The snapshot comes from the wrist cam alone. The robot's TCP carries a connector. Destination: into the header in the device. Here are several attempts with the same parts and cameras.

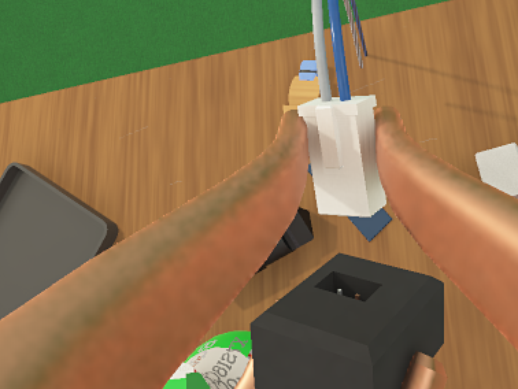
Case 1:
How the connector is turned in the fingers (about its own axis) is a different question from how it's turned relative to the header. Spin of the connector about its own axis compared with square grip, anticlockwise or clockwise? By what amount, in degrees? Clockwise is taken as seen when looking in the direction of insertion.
31° clockwise
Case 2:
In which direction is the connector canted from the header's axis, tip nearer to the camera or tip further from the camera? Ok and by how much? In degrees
4° nearer
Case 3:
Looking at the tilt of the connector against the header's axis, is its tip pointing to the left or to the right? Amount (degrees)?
6° right
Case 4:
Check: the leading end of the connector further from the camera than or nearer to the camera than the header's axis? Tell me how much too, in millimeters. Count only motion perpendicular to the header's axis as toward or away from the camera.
2.5 mm nearer
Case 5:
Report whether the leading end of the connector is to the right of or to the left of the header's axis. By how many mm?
1.4 mm right
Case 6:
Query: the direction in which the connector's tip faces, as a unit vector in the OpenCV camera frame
[0.14, 0.98, 0.15]

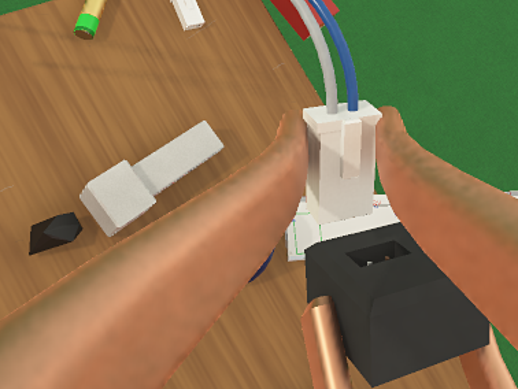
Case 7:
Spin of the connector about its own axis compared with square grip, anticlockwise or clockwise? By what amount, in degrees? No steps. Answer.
23° anticlockwise
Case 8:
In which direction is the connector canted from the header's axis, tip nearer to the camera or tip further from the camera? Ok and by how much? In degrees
9° further
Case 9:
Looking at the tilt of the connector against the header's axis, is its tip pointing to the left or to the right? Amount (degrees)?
4° left
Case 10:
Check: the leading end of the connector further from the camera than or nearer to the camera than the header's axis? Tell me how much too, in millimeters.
4.0 mm nearer
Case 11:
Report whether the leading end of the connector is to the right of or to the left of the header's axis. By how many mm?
7.6 mm left
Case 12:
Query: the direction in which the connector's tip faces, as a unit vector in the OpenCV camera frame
[-0.04, 0.94, 0.35]

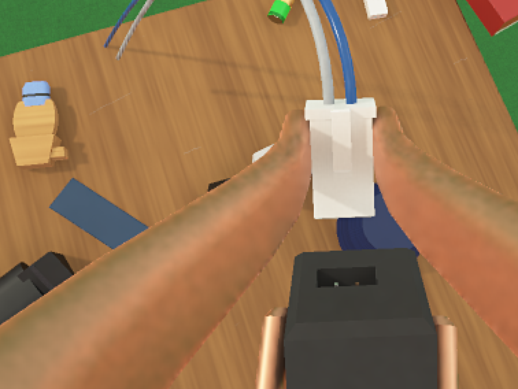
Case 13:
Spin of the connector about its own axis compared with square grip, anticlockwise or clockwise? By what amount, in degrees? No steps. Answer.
0°
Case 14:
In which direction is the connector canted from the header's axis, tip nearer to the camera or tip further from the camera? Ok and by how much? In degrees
0°
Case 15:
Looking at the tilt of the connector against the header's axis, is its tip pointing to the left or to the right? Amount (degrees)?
0°
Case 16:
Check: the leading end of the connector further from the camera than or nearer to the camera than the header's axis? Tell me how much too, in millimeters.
0.0 mm
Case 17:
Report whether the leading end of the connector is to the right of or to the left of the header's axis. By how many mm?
0.0 mm
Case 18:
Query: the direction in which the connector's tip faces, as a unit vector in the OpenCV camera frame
[0.03, 0.98, 0.21]
